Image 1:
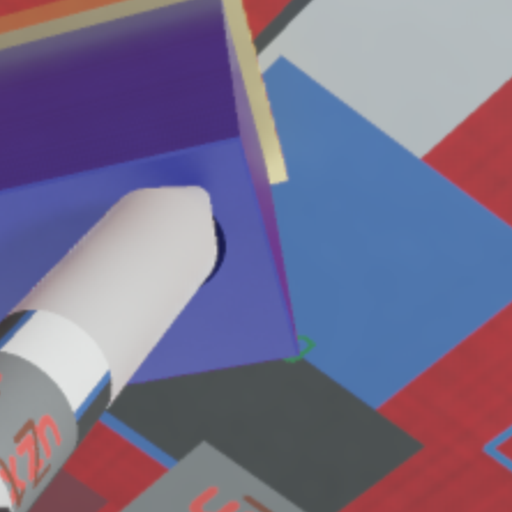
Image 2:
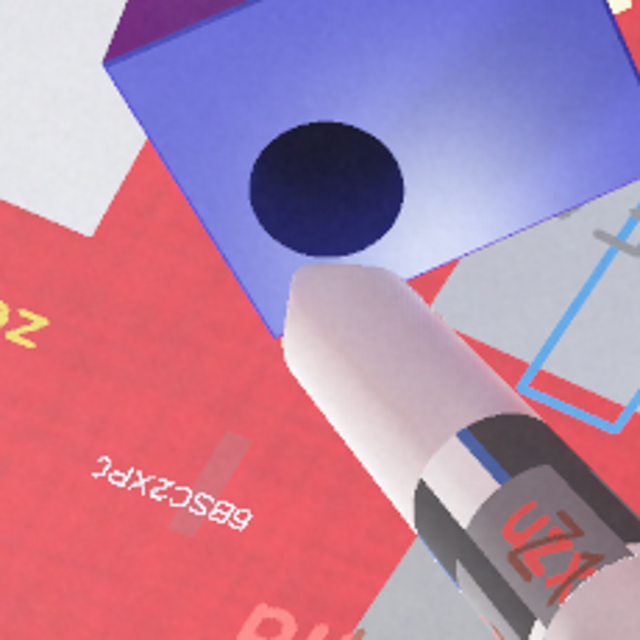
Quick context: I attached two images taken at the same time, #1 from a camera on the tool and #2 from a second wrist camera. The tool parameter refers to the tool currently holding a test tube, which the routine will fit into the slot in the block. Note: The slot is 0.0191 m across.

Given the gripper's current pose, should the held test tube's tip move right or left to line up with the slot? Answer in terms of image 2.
right

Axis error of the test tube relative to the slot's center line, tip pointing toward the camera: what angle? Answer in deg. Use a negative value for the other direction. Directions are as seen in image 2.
-4

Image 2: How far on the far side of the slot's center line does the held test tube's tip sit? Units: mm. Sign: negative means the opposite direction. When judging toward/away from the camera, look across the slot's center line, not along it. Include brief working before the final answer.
Image 2: tip at [307, 279], slot at [327, 191]
Image 1: tip at [196, 198], slot at [166, 246]
Let g be the gap along the axis, d the offset away from image 2's camera, and s the offset to the right in image 2
s ≈ -1.8 mm
In image 2 it looks 11.4 mm out along the axis: 0.42 g + 0.91 d + 0.01 s = 11.4
In image 1 it looks -7.7 mm out along the axis: 0.5 g - 0.83 d - 0.24 s = -7.7
Solving: g = 2.6 mm, d = 11.4 mm
Final answer: 11.4

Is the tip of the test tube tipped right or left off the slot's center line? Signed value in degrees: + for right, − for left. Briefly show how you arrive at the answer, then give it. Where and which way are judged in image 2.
Tip at [307, 279]
50 mm back along its center line: [475, 470]
If it were straight, that would be at [293, 516]
The difference has a component of 181.0 px right
At about 10.01 px/mm, that's 181.0 / 10.01 = 18.1 mm
Its rear end leans asin(18.1 / 50) = 21° that way, so its tip points left
Final answer: -21
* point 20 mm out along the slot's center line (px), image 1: [167, 312]
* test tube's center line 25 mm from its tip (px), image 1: [136, 268]
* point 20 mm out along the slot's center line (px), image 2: [324, 264]
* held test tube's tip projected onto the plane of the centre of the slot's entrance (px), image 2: [308, 269]
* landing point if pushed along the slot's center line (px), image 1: [196, 190]

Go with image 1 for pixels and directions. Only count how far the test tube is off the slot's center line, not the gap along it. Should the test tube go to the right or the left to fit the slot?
It should go to the left.

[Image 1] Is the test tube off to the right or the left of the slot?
It's off to the right.
